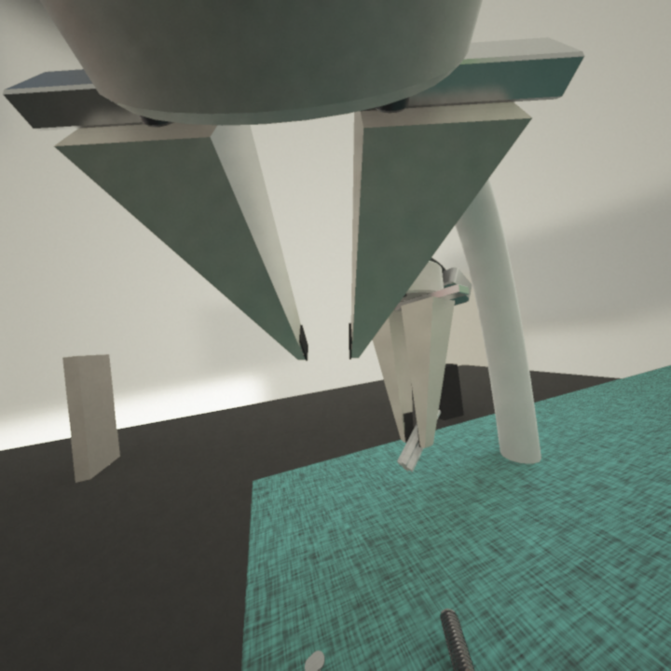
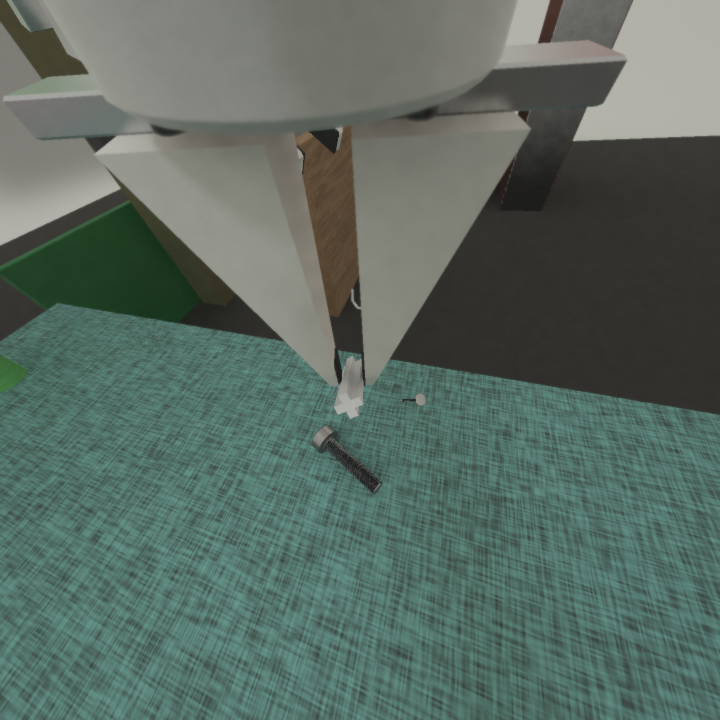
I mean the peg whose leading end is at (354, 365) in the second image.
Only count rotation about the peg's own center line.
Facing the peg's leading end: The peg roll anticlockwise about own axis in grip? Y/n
no
